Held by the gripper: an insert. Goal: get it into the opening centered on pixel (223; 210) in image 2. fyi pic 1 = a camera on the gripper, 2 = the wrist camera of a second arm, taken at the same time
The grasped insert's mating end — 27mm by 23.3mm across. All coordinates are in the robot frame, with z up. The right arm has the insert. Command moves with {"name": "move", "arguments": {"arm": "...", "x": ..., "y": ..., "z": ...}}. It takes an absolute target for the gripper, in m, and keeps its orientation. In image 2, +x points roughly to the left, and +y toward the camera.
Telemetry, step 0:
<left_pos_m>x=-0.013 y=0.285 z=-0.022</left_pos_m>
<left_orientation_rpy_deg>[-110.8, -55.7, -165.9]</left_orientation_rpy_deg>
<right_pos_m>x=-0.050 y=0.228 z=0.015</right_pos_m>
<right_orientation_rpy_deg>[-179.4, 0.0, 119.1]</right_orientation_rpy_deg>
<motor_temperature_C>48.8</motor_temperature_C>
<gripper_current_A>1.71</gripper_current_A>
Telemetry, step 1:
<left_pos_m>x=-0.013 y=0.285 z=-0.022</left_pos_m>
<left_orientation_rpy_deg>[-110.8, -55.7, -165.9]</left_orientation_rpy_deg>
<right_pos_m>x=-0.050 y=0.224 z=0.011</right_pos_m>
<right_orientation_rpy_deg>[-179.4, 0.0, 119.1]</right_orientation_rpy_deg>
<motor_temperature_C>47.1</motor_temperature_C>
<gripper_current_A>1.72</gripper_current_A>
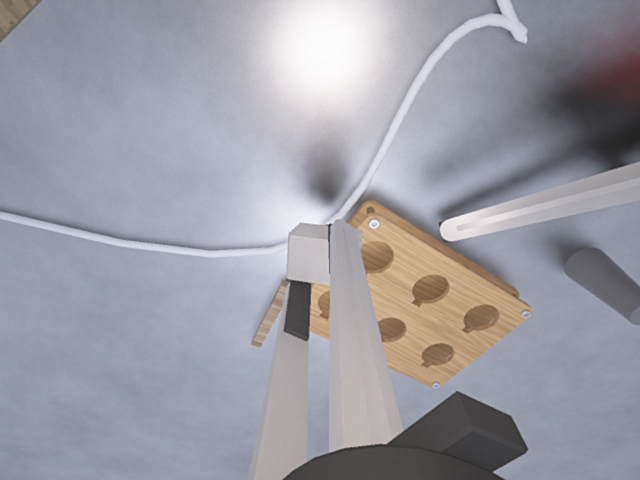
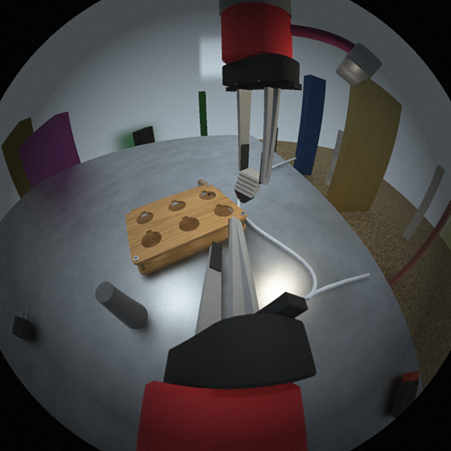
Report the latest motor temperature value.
47.1 C
